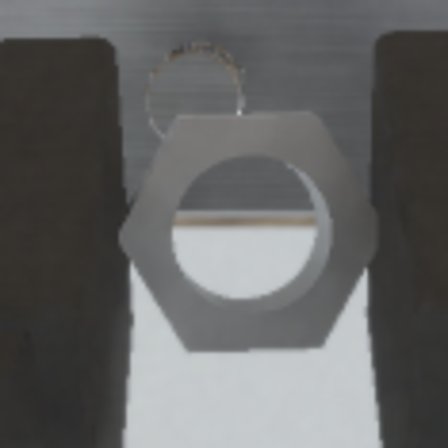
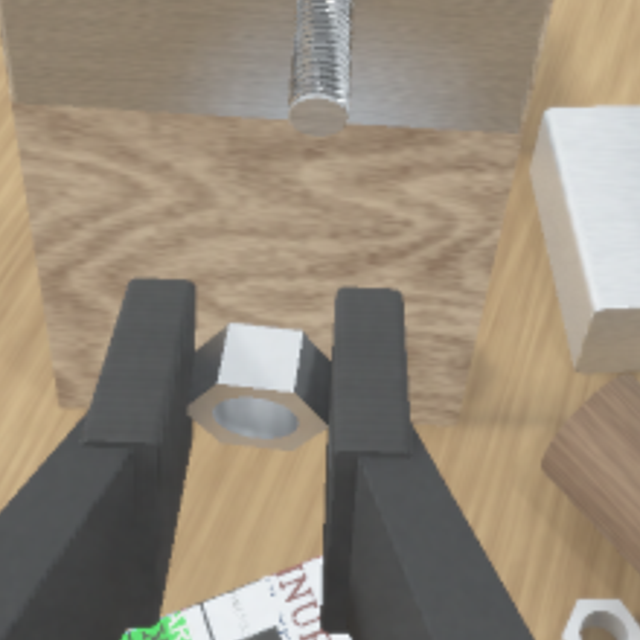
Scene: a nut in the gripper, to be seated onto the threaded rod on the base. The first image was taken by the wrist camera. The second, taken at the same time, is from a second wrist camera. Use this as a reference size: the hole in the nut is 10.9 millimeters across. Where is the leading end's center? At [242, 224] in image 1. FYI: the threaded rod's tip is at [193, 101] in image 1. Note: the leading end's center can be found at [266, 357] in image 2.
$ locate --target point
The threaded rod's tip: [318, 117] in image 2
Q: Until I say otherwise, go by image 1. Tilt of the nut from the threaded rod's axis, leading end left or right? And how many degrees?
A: 5° left
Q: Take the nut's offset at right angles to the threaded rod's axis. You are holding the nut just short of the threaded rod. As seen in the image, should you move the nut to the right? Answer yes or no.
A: No
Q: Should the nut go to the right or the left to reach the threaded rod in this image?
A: The left
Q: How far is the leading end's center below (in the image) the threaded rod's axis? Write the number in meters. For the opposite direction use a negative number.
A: 0.006
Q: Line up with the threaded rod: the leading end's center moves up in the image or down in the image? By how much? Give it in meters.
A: 0.006 m up
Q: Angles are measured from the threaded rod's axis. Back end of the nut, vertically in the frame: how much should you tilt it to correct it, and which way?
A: 3°, down
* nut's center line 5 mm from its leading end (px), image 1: [248, 230]
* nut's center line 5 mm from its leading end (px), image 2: [260, 392]
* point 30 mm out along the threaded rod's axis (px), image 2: [308, 276]
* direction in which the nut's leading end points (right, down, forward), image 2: [0.09, -0.72, 0.69]
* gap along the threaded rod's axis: 0.047 m
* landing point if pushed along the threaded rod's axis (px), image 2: [288, 91]
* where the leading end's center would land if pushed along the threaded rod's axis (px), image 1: [242, 157]
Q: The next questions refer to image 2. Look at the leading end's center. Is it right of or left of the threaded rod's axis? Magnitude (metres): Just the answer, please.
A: 0.005 m left
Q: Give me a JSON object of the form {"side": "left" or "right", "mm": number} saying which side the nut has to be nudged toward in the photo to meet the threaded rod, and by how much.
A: {"side": "right", "mm": 5}
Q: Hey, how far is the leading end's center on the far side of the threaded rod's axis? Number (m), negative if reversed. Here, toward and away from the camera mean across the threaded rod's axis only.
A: -0.006
